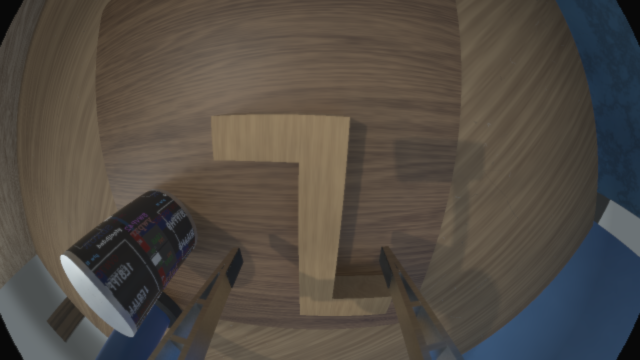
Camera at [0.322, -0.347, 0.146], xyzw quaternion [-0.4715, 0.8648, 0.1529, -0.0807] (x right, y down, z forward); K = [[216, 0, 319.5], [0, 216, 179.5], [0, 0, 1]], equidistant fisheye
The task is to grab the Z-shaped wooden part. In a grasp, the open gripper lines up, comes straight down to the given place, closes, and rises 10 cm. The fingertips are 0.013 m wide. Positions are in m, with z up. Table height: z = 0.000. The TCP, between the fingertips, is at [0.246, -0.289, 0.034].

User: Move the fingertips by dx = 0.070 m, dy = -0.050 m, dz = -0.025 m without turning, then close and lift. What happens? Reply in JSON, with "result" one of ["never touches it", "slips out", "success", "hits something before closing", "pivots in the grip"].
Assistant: {"result": "hits something before closing"}

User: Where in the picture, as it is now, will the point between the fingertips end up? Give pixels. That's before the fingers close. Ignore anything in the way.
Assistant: [315, 120]

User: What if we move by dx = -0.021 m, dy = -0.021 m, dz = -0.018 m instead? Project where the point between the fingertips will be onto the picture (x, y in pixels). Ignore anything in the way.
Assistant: [349, 247]

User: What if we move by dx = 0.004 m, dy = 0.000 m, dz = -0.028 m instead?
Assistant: [308, 230]

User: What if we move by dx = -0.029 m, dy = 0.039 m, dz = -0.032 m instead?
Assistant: [294, 271]

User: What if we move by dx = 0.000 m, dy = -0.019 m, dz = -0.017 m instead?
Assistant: [332, 231]

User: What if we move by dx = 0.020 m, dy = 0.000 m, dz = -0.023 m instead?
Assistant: [295, 218]

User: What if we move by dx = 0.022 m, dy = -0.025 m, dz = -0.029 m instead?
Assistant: [322, 196]
